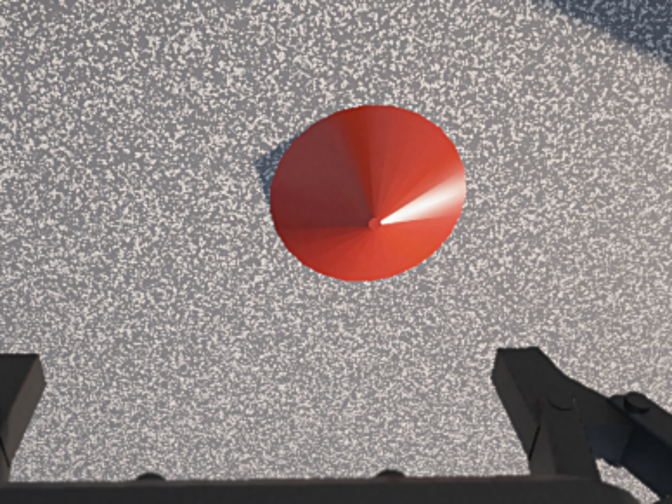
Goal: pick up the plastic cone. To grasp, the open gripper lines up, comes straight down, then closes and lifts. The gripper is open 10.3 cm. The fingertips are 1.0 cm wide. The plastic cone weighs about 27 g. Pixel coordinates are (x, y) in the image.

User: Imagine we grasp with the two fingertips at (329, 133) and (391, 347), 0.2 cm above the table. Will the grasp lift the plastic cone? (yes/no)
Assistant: no
